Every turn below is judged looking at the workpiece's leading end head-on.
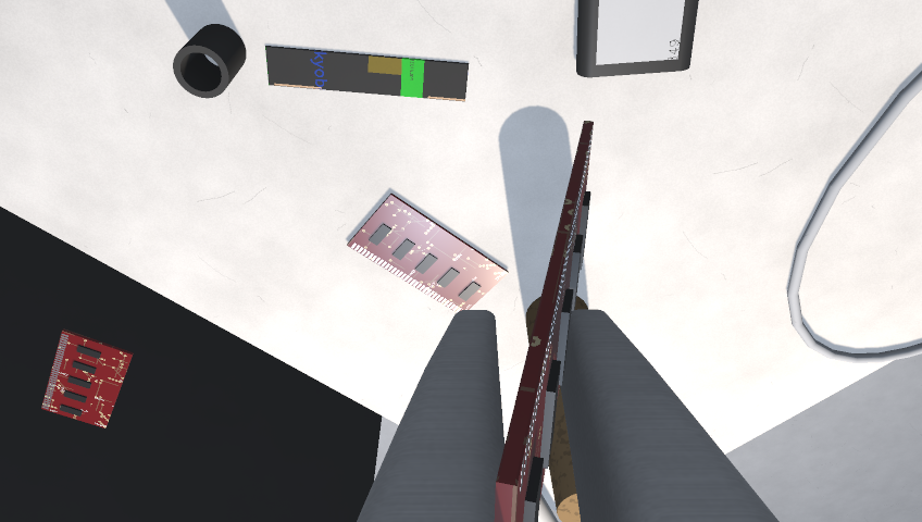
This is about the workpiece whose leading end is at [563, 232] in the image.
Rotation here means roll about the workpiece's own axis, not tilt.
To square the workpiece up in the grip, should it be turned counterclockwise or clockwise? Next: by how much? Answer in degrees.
13.7 degrees counterclockwise

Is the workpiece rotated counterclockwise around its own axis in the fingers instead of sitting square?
no
